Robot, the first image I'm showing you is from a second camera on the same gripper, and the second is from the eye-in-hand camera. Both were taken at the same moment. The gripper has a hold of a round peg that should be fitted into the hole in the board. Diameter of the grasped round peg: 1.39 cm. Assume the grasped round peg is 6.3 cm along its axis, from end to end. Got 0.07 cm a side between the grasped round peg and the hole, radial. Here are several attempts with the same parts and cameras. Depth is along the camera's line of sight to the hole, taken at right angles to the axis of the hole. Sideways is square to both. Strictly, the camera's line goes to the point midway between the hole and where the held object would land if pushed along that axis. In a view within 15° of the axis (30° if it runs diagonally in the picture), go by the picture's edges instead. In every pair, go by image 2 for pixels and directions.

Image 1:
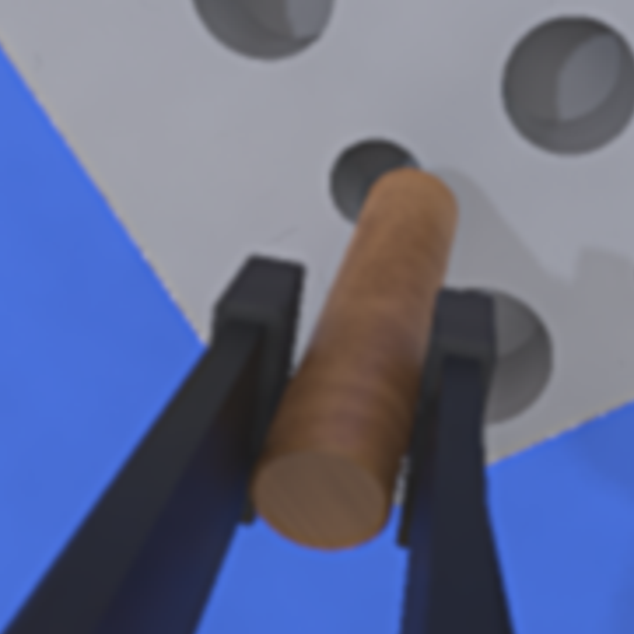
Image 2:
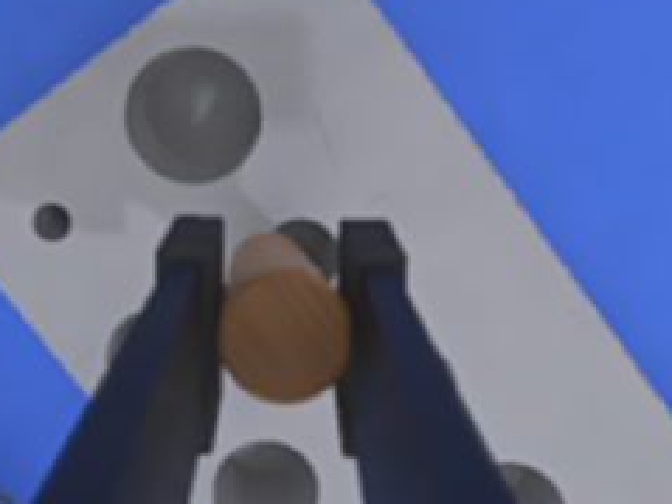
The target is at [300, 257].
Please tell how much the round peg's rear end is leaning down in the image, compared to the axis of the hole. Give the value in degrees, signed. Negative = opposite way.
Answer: -9

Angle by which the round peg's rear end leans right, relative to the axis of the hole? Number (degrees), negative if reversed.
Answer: 3
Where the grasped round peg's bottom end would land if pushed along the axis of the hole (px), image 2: [267, 257]

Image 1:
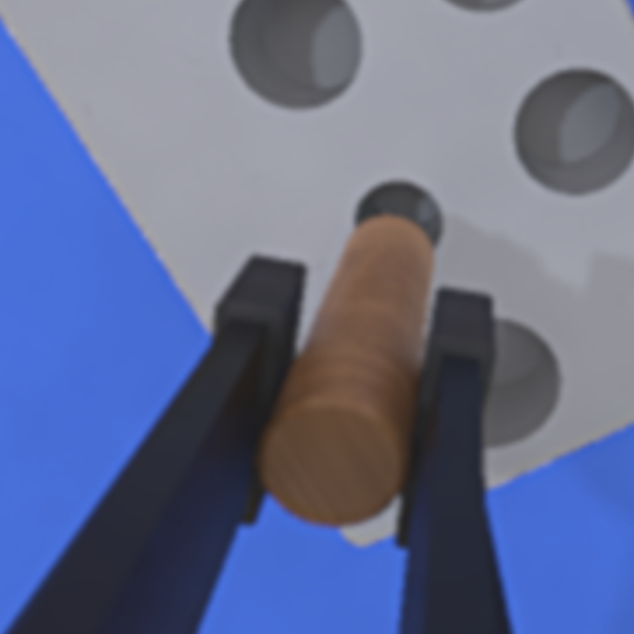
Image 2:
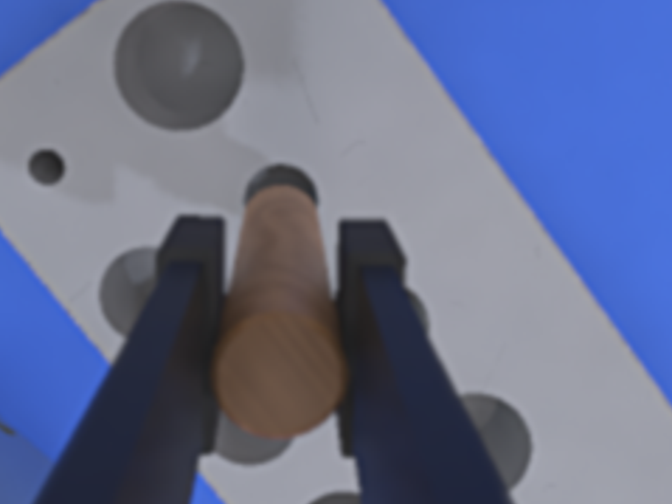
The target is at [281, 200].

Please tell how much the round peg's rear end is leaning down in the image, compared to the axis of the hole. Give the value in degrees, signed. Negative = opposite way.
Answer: 0

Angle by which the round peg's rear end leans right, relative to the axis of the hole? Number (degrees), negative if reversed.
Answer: 0
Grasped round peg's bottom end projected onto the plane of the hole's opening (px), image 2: [281, 199]

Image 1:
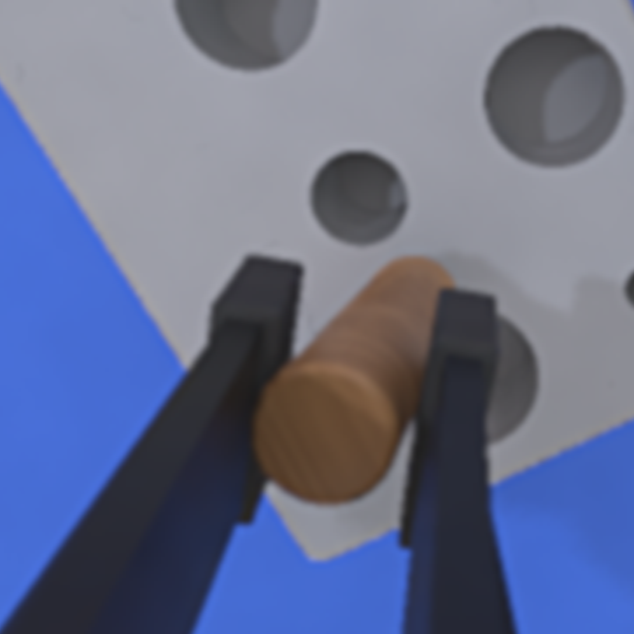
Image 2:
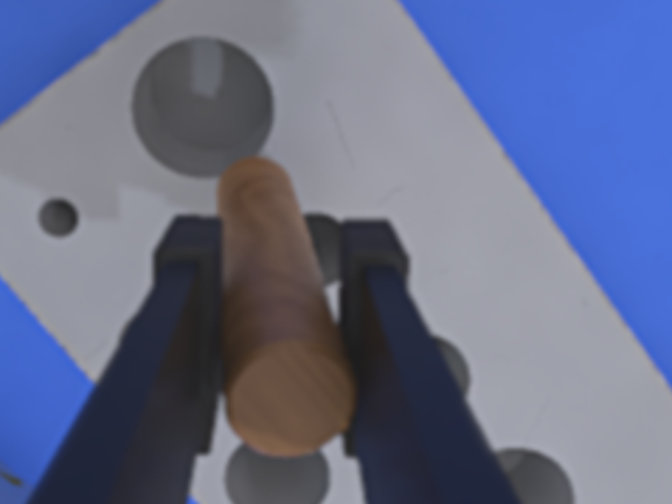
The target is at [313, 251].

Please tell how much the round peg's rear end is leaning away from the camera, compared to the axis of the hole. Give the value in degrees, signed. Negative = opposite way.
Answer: 6

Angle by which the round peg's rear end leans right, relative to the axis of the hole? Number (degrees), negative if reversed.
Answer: 3
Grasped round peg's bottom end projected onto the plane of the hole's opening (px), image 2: [254, 185]

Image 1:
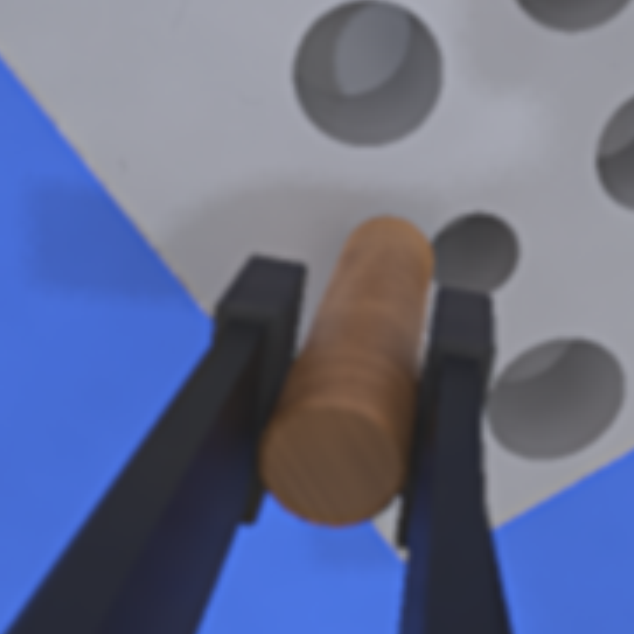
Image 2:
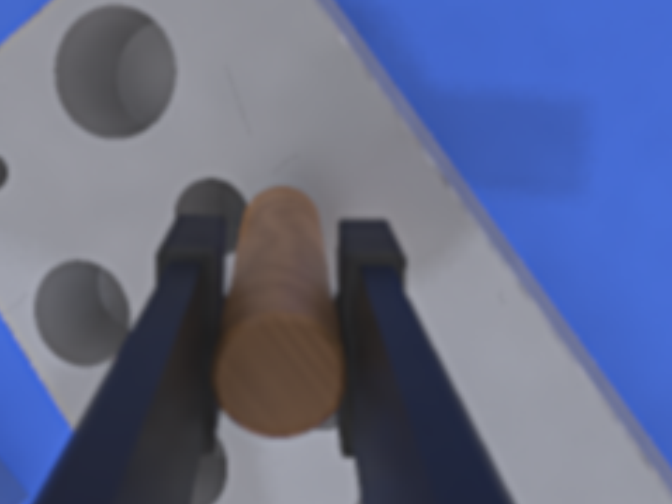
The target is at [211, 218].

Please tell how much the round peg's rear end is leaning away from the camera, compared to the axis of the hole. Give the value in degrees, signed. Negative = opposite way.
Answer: -11

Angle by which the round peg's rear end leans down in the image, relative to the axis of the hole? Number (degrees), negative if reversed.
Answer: 12
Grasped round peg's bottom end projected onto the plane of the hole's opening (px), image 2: [284, 221]

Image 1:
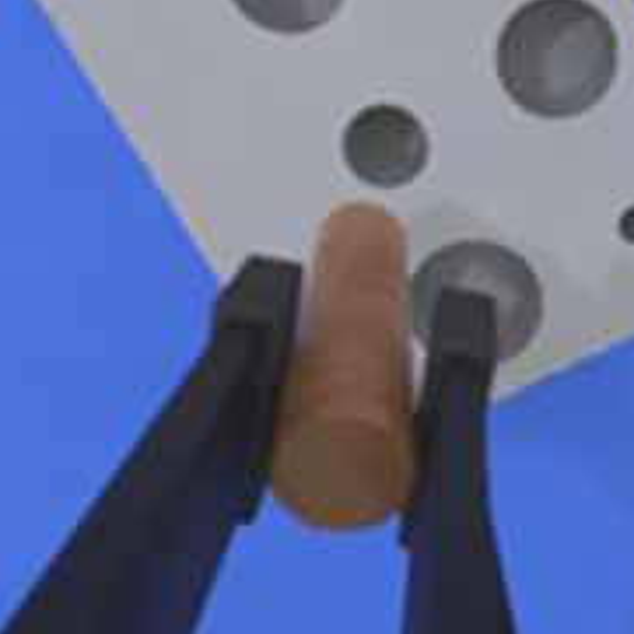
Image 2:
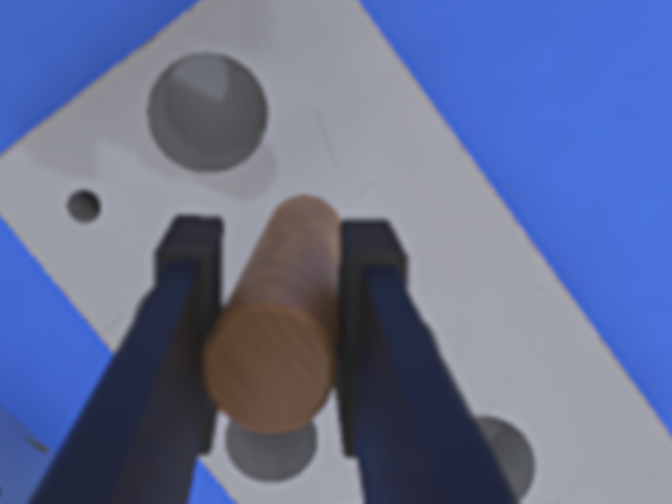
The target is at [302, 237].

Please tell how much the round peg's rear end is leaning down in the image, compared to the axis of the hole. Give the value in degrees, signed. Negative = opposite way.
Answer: -2

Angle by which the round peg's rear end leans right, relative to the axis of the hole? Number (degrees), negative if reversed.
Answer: -5
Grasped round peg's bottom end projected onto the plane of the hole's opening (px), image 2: [301, 196]
